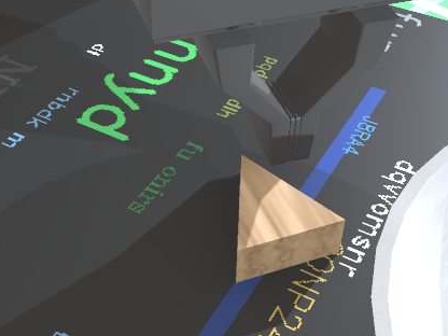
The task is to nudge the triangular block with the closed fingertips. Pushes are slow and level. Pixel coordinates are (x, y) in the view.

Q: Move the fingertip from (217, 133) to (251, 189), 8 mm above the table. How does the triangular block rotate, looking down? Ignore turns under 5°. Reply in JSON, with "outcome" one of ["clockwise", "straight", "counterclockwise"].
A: {"outcome": "straight"}
